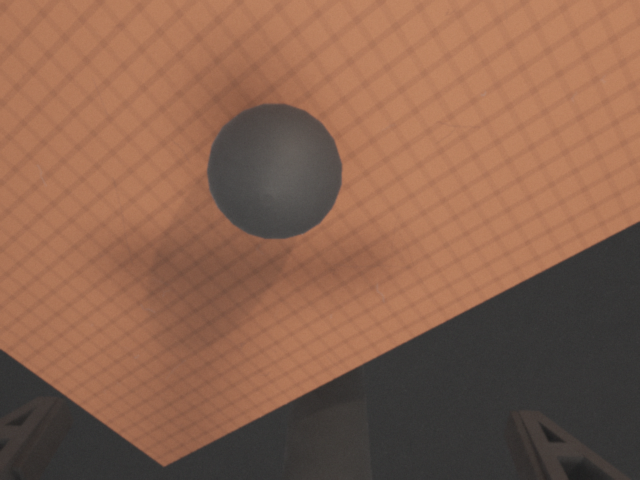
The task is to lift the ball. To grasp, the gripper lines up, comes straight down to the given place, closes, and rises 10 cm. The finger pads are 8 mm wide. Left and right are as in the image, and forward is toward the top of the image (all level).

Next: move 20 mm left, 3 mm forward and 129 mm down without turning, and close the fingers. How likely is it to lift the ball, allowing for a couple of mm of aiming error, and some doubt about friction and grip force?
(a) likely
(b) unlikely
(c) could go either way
b

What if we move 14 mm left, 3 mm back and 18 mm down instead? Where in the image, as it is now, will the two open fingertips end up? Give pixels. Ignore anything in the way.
(58, 363) and (430, 373)
